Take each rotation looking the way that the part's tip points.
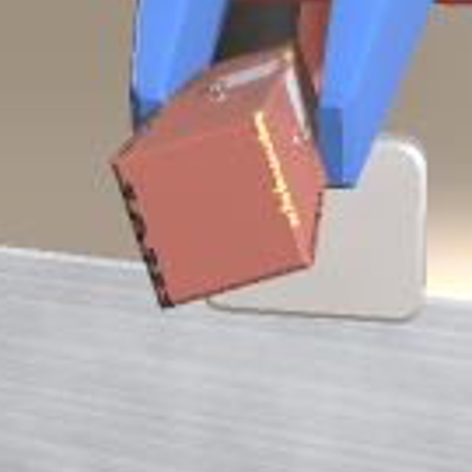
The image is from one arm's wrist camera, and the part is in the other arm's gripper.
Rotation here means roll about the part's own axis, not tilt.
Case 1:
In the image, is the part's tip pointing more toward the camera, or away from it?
toward
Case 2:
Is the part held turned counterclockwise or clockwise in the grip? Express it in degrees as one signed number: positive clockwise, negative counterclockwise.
19
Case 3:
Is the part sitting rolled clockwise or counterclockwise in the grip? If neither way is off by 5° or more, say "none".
clockwise
